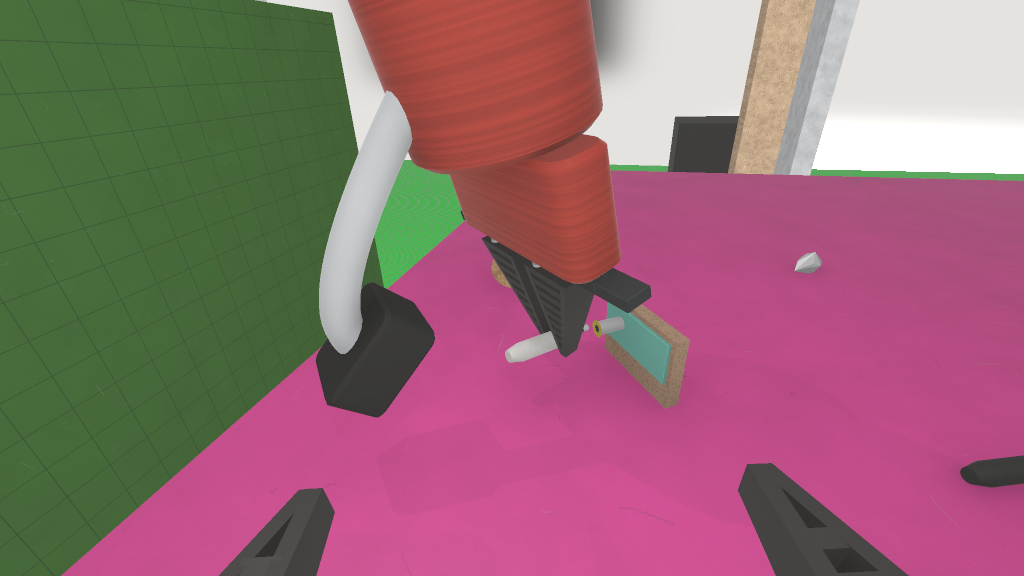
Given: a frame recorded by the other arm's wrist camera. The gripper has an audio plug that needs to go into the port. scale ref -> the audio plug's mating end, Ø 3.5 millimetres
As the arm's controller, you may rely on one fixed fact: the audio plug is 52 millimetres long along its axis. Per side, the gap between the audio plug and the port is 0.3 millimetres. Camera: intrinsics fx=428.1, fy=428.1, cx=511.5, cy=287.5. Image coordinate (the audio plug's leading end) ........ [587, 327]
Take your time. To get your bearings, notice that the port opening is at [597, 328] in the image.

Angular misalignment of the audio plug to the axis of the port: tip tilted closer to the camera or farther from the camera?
farther
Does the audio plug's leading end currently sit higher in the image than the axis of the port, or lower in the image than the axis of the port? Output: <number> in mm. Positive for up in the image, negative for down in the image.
2.1
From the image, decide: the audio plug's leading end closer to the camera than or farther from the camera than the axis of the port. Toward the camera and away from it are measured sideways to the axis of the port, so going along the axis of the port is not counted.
farther
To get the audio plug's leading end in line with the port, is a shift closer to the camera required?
yes
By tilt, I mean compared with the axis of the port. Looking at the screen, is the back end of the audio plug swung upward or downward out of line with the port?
downward
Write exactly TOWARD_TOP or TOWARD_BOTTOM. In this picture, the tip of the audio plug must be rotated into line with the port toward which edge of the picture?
TOWARD_BOTTOM
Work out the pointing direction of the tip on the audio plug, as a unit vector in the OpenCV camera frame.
[0.84, -0.24, 0.48]
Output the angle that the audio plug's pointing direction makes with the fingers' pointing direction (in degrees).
73
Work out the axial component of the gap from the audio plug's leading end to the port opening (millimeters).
4.1
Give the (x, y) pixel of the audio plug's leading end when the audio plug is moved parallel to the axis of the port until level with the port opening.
[593, 325]
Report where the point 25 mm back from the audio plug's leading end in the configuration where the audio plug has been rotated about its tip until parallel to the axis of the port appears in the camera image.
[546, 337]
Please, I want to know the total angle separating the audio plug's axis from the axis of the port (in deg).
12
